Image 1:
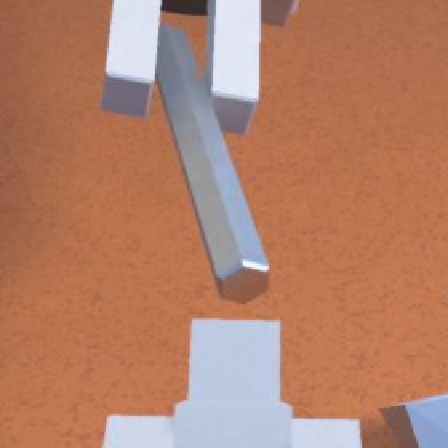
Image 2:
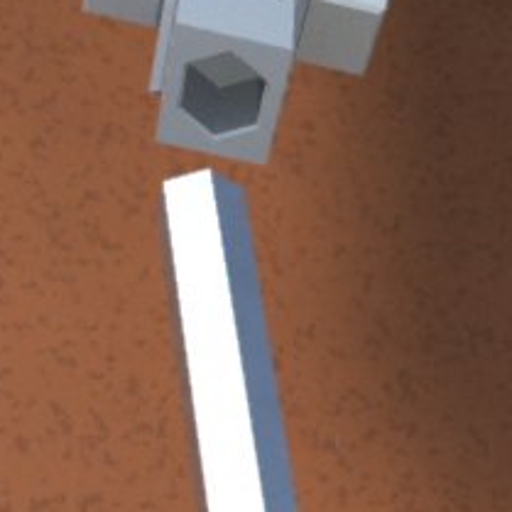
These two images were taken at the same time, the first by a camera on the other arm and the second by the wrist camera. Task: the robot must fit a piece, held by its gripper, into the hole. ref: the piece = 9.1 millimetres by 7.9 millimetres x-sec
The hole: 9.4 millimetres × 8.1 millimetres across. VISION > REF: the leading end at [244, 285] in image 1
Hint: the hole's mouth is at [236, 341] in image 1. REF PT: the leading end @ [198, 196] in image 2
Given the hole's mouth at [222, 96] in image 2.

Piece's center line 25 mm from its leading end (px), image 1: [213, 186]
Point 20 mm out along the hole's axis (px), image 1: [239, 220]
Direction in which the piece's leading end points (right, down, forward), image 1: [0.22, 0.72, -0.66]
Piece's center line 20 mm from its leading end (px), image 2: [224, 365]
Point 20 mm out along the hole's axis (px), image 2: [212, 198]
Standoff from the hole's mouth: 11.8 mm
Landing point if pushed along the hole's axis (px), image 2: [204, 137]
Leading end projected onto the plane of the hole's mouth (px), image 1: [243, 356]

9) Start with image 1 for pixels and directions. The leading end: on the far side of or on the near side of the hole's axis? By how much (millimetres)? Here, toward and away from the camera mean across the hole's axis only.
4.9 mm to the far side

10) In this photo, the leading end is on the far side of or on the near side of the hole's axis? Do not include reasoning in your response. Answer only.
Far side

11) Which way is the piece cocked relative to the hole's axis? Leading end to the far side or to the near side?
Near side

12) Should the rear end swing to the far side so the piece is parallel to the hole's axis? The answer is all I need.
No

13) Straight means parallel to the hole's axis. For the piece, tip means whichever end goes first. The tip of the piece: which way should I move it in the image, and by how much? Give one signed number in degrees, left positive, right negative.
13°

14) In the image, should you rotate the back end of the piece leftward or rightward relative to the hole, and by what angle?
Rightward, 13°

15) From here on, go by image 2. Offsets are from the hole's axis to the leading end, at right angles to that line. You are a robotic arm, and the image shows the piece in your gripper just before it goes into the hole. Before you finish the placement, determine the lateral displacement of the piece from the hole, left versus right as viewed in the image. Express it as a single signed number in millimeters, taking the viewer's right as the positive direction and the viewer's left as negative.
-1.4 mm

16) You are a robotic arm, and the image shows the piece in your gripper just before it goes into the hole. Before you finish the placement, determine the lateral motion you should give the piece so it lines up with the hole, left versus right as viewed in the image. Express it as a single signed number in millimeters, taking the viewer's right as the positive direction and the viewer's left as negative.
+1.4 mm
